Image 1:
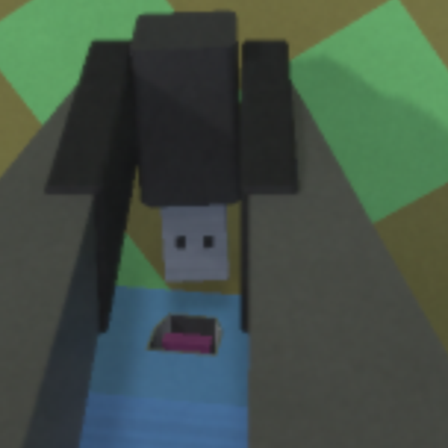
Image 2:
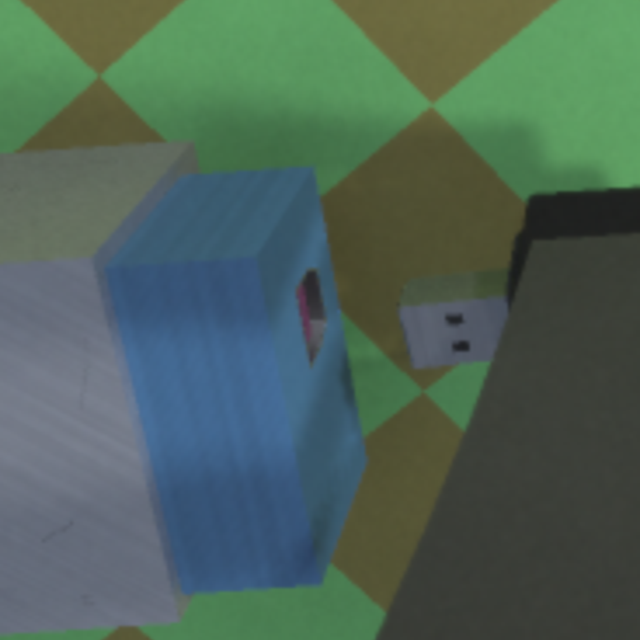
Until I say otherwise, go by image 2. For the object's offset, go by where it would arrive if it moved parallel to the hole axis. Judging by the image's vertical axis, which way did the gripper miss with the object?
Down
